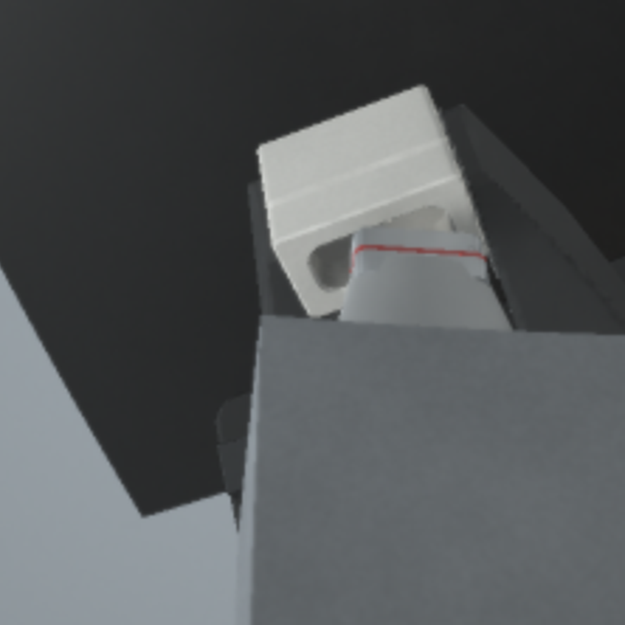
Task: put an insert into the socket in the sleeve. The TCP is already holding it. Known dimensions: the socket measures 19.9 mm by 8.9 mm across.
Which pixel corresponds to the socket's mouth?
[383, 250]
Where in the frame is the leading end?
[415, 247]
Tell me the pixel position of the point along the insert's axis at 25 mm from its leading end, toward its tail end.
[432, 380]
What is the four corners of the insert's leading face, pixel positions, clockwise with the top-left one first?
[357, 225], [479, 234], [471, 268], [351, 260]
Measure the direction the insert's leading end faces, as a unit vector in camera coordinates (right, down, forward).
[-0.03, -0.50, 0.87]
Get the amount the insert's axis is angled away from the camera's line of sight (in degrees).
39
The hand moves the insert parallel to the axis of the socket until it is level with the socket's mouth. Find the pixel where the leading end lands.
[410, 229]
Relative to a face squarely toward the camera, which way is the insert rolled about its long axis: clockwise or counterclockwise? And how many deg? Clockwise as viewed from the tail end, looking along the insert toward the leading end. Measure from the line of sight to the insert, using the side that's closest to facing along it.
15° clockwise
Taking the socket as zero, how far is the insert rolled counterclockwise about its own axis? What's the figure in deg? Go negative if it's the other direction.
-26
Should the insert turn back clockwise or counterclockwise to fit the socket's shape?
counterclockwise
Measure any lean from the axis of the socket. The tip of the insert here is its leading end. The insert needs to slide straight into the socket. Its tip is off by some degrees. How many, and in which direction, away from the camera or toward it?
4 degrees, away from the camera.
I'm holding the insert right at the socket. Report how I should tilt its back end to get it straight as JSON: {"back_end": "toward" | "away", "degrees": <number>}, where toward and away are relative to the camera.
{"back_end": "away", "degrees": 4}
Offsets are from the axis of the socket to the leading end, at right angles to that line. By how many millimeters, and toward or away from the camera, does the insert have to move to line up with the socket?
2.4 mm away from the camera.
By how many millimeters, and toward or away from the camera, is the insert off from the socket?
2.4 mm toward the camera.
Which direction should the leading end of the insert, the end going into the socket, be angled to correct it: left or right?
left
